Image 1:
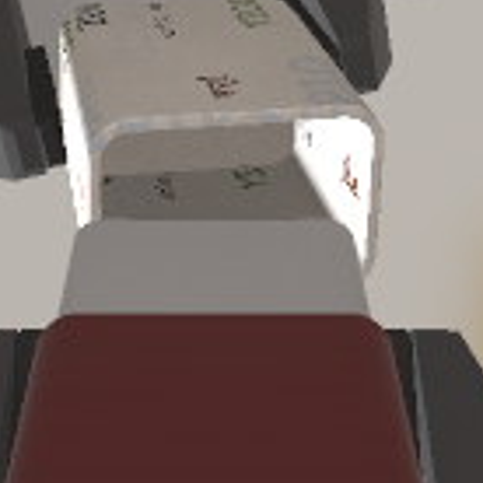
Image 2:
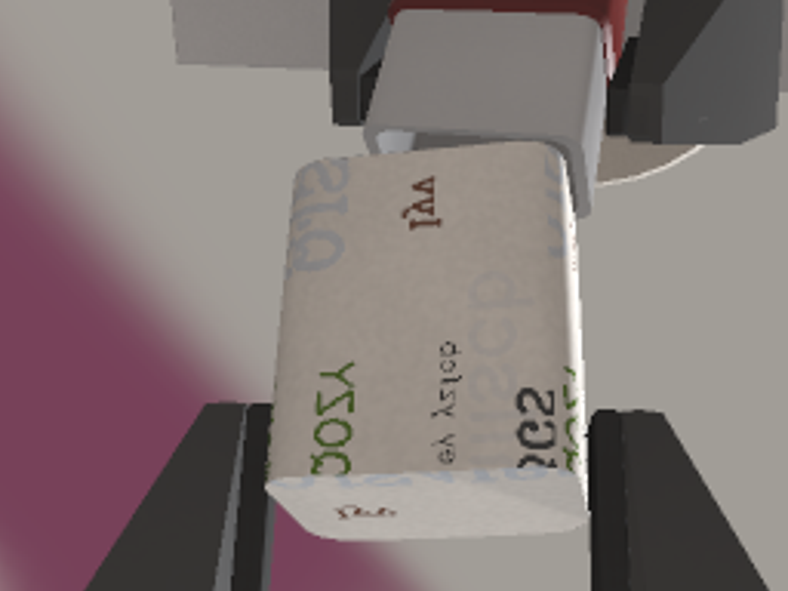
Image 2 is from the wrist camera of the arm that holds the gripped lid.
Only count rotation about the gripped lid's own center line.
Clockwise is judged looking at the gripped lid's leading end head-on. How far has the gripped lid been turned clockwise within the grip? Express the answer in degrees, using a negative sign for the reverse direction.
11
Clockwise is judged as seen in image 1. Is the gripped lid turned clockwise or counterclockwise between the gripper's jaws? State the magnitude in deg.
11° clockwise
